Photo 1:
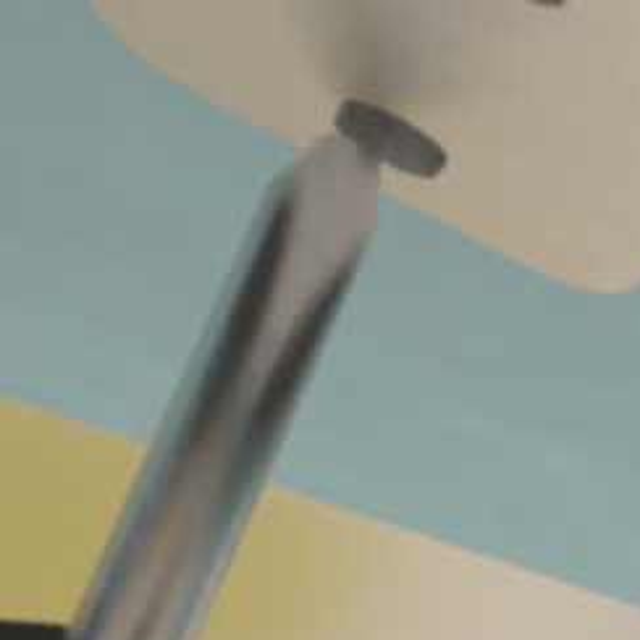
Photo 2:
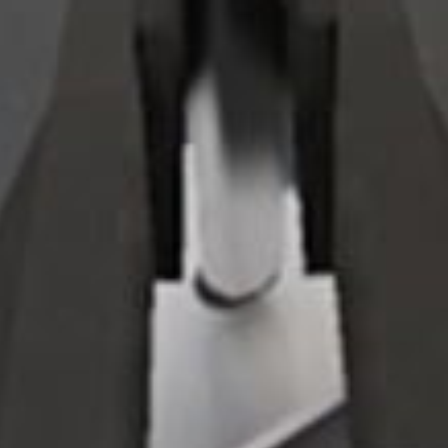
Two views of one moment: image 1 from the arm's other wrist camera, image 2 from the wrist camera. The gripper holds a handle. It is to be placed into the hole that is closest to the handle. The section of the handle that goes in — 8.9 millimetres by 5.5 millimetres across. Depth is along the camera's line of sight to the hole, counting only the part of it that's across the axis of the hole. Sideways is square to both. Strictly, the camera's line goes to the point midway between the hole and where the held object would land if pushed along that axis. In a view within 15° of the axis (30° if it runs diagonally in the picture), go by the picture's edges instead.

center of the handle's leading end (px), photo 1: (347, 151)
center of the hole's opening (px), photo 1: (390, 140)
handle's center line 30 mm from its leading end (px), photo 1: (161, 568)
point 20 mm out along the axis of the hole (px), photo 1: (273, 408)
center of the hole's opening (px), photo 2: (236, 275)
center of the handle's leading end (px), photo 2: (243, 280)
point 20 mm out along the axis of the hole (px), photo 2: (231, 177)
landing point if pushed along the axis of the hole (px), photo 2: (244, 290)
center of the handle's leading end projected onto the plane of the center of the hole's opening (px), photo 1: (360, 122)

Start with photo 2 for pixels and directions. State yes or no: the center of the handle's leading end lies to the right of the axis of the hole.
yes

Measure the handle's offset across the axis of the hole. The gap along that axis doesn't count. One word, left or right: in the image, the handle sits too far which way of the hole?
right

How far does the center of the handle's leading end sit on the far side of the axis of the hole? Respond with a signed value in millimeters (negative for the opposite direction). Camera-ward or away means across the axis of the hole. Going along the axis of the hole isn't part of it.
-1.8

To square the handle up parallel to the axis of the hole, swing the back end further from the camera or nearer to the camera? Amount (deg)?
0 degrees

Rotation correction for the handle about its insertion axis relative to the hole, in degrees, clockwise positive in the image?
-12

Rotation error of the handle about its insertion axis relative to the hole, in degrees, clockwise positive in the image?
+12

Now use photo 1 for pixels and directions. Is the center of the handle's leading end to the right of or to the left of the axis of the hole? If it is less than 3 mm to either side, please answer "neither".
neither

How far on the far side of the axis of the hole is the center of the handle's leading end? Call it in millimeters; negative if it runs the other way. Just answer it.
-0.3
